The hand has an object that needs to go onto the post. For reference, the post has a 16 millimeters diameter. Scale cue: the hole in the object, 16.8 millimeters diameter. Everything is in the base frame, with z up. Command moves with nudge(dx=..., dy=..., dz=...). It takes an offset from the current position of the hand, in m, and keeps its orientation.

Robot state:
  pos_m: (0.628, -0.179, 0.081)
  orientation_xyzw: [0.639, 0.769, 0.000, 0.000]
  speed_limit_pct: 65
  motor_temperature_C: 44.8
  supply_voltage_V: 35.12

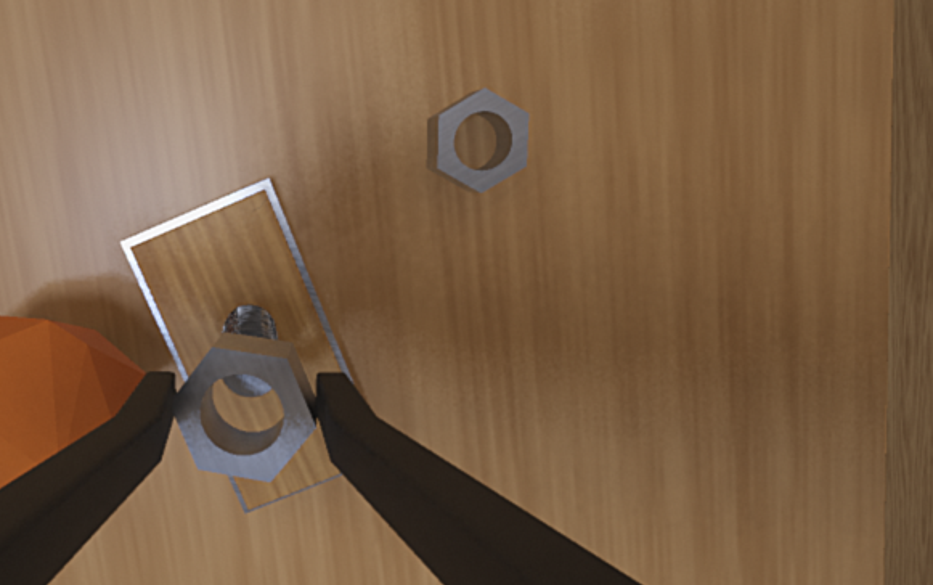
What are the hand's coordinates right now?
(0.628, -0.179, 0.081)
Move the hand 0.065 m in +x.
nudge(dx=0.065, dy=0.000, dz=0.000)
